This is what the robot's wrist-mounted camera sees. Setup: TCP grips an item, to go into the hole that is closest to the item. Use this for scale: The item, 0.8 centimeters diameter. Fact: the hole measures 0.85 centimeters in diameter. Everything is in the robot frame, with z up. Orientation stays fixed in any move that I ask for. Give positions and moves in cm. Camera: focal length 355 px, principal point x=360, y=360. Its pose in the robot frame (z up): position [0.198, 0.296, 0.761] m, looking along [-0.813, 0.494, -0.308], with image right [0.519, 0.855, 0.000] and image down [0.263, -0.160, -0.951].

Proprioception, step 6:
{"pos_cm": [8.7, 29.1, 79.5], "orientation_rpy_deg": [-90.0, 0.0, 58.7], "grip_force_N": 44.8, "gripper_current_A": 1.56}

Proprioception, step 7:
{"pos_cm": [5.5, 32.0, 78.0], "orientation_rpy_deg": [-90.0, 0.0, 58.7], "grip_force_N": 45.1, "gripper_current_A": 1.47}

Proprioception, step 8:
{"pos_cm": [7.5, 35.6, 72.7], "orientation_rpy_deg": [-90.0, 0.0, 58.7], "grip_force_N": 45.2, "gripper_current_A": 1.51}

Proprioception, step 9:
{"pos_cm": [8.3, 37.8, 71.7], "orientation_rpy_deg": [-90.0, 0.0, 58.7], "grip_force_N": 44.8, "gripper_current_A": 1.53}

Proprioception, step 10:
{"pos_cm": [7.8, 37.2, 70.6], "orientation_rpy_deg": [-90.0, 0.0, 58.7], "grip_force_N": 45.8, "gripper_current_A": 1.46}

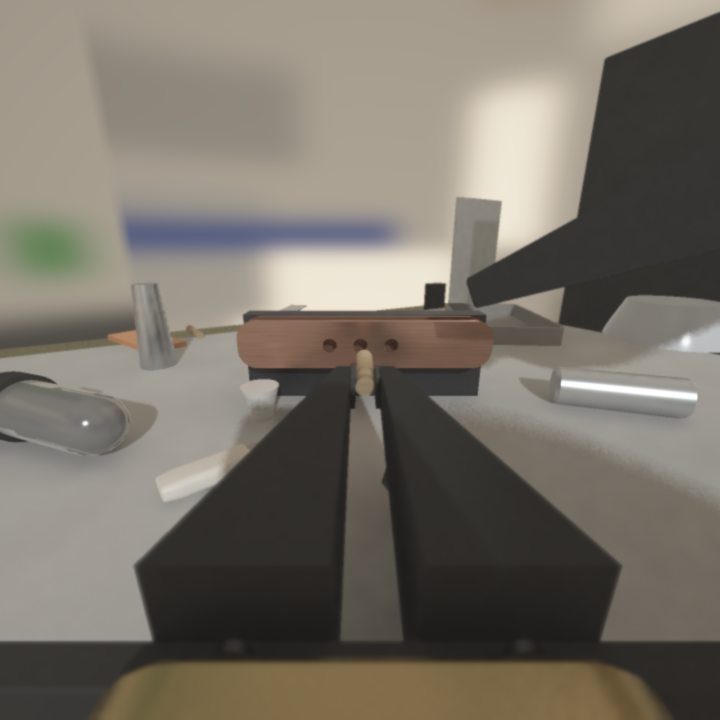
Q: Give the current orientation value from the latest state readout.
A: [-90.0, 0.0, 58.7]

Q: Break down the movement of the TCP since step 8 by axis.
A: [0.3, 1.6, -2.1]

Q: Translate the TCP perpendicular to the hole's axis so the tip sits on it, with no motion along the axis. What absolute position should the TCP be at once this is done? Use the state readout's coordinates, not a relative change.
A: [7.7, 37.0, 70.4]

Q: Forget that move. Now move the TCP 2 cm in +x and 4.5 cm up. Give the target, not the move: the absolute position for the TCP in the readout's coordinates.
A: [9.8, 37.2, 75.1]
